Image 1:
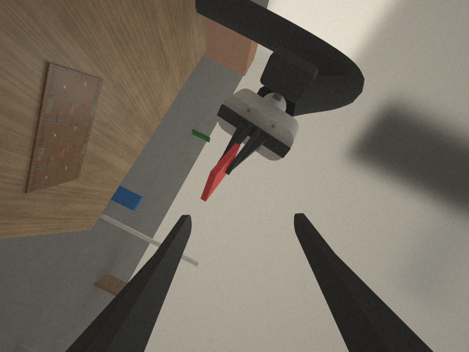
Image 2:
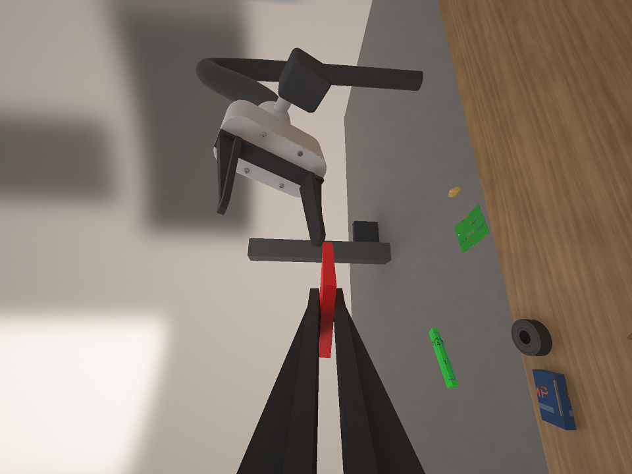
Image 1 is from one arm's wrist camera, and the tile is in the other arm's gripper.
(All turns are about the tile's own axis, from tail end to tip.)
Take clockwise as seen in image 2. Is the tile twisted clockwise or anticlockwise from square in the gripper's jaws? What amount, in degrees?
clockwise, 5°
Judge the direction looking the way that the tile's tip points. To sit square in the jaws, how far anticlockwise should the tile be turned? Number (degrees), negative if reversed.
5
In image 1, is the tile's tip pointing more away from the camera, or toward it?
toward
